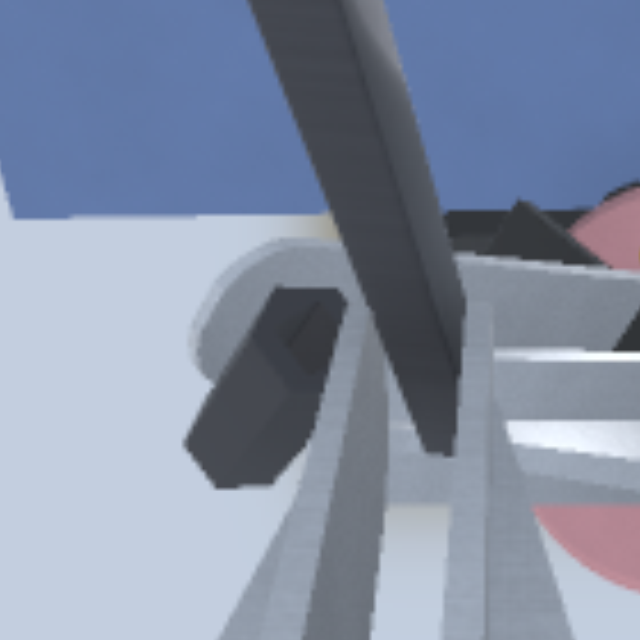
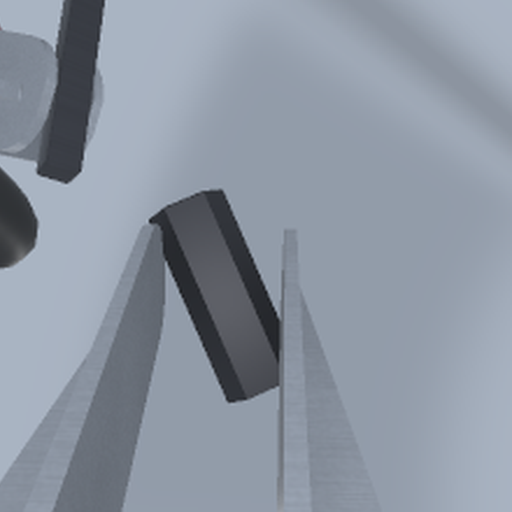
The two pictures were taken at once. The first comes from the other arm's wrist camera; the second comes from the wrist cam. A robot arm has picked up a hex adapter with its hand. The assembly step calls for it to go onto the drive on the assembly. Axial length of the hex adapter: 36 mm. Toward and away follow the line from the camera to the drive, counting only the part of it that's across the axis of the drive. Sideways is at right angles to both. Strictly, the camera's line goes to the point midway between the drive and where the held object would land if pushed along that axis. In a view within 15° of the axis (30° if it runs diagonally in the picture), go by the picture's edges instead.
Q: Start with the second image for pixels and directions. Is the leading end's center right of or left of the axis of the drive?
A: Right

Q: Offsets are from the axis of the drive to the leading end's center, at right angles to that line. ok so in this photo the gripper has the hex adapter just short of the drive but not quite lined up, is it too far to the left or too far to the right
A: too far to the right

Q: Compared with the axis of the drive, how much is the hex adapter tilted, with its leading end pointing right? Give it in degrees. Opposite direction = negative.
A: -29

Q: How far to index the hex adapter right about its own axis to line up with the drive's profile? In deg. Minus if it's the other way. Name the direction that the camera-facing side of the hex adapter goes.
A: 35

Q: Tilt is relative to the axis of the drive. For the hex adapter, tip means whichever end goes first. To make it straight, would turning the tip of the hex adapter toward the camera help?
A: No
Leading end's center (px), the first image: (314, 338)
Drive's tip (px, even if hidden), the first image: (461, 432)
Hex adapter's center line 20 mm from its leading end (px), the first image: (268, 400)
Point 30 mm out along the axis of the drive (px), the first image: (500, 549)
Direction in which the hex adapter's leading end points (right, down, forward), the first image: [0.42, -0.34, -0.84]
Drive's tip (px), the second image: (58, 174)
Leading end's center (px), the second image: (185, 203)
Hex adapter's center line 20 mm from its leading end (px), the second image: (229, 305)
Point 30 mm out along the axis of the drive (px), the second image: (33, 338)
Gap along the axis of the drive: 3.4 mm
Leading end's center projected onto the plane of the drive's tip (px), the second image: (186, 186)
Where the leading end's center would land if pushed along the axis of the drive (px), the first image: (306, 321)

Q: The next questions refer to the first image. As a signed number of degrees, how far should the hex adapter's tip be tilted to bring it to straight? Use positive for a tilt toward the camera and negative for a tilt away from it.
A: -19°
